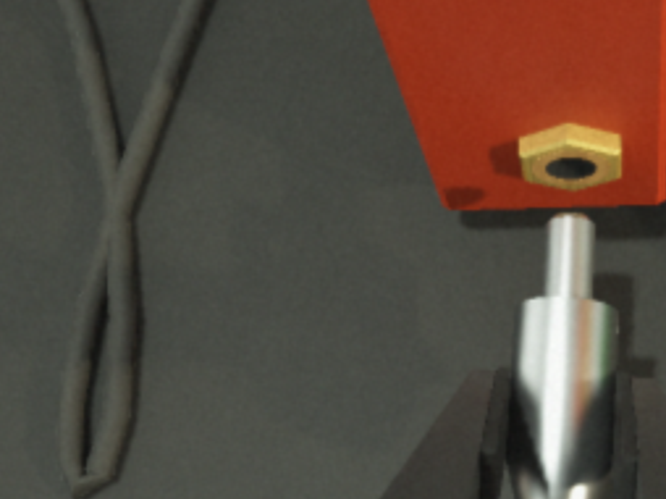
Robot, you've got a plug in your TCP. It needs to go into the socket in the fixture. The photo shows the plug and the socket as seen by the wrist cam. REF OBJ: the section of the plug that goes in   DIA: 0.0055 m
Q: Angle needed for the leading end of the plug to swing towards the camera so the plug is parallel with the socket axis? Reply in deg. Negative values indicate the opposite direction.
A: -4
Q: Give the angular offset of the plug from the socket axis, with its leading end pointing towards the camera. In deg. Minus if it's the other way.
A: +4
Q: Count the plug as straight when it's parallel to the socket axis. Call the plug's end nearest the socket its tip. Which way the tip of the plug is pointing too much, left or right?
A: It points too much to the right.
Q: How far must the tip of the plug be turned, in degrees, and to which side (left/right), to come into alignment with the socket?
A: 3 degrees, left
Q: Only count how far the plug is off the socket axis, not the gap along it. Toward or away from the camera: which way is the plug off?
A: Away from the camera
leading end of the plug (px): (571, 218)
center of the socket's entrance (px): (571, 168)
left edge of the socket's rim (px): (544, 168)
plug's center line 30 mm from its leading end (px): (557, 481)
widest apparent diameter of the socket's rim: 52 px
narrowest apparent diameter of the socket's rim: 23 px
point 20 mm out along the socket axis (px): (571, 338)
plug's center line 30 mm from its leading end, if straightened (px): (571, 478)
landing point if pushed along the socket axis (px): (571, 182)
